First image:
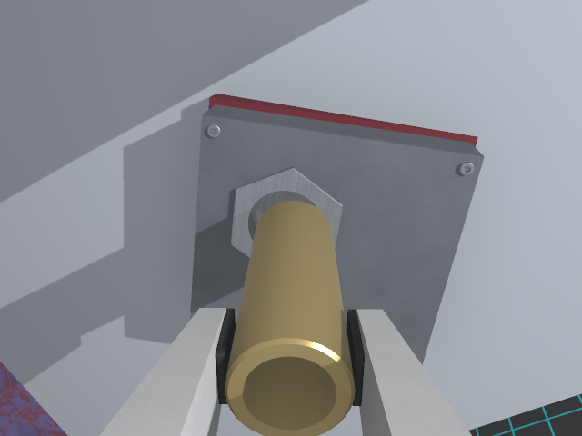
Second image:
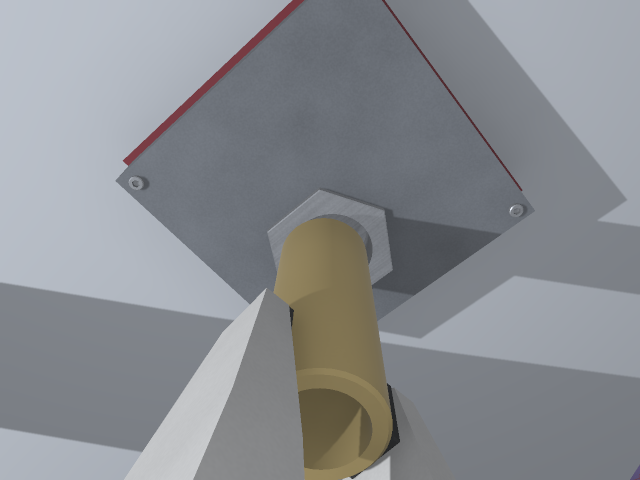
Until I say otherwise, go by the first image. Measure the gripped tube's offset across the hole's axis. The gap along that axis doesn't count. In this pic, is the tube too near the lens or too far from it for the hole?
Too near
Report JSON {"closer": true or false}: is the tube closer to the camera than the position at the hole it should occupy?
{"closer": true}
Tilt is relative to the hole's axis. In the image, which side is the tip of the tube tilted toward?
Left
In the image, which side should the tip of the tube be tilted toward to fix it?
Right
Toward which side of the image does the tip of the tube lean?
Left
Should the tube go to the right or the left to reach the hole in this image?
The left
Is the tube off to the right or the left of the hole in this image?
The right
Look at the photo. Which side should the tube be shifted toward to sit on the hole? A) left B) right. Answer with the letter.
A
